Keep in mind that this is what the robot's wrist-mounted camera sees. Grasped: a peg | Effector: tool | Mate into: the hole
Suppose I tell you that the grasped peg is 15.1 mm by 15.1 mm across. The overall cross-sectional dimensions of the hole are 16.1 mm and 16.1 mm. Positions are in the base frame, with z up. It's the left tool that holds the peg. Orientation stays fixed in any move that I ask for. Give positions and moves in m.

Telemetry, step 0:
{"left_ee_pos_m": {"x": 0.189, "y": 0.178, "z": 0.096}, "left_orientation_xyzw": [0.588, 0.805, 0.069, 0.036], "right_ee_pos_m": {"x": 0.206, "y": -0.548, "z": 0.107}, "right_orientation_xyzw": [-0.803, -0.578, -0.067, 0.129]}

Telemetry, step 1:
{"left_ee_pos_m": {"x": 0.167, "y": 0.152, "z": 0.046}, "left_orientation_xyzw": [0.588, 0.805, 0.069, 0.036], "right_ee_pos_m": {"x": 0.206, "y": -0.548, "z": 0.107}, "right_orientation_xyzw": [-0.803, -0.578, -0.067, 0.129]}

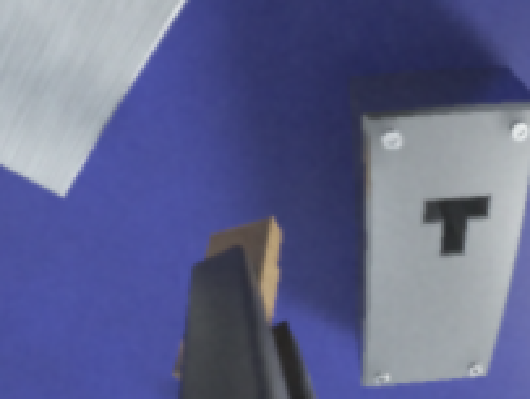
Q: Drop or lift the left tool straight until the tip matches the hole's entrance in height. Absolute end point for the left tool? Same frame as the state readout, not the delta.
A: {"x": 0.167, "y": 0.152, "z": 0.044}
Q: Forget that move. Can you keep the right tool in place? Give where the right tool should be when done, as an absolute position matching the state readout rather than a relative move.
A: {"x": 0.206, "y": -0.548, "z": 0.107}
